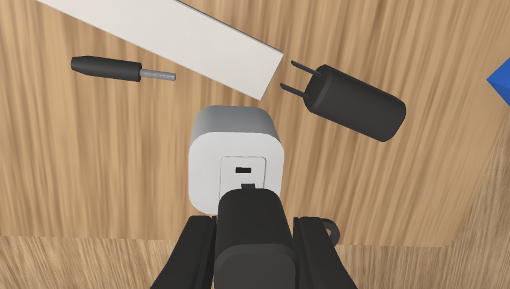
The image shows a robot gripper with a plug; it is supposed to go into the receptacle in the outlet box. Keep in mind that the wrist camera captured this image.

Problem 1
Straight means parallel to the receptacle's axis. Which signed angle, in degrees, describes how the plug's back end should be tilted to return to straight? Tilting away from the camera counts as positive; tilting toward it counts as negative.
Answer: +8.8°
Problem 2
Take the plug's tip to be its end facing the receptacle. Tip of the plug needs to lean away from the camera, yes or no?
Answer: No
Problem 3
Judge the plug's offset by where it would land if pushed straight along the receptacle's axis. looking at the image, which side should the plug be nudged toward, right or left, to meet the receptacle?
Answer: left
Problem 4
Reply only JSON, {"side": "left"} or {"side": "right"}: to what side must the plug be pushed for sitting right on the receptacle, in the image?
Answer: {"side": "left"}
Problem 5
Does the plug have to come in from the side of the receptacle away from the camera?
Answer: Yes
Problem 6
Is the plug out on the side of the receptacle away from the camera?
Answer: Yes
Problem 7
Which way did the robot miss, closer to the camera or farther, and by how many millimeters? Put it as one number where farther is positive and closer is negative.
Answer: +4 mm
